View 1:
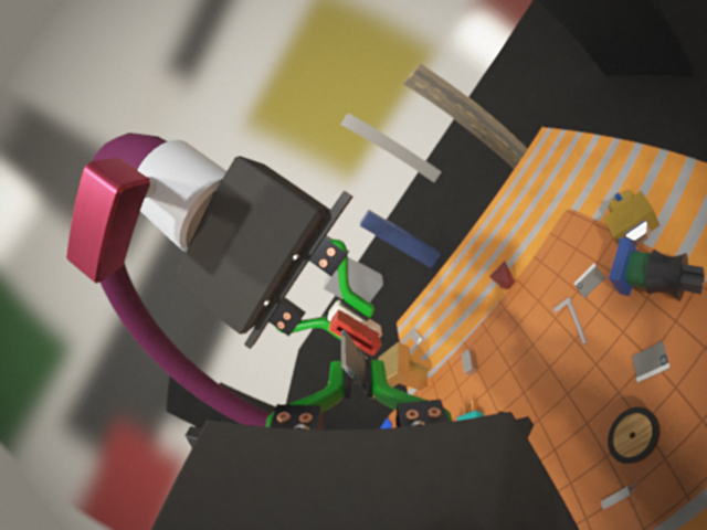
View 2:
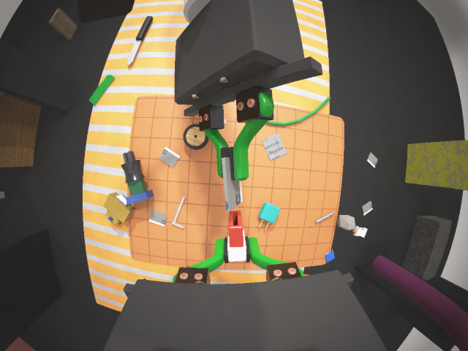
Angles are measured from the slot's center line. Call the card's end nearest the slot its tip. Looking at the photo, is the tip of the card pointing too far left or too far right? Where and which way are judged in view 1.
It's pointing too far left.
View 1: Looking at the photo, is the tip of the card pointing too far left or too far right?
It's pointing too far left.
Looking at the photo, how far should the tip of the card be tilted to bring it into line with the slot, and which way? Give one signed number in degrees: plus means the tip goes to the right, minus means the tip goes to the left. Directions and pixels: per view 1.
2.3°
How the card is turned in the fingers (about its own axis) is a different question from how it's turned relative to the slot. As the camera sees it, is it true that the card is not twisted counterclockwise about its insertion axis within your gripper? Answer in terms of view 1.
No
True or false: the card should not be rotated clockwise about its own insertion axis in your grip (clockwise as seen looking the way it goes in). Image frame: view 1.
False
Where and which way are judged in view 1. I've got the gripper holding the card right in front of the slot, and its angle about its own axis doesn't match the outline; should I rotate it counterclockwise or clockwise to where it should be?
Rotate it 21.9° counterclockwise.
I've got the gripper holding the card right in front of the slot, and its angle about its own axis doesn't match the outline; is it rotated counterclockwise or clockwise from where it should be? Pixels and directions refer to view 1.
It's rotated 21.9° clockwise from where it should be.
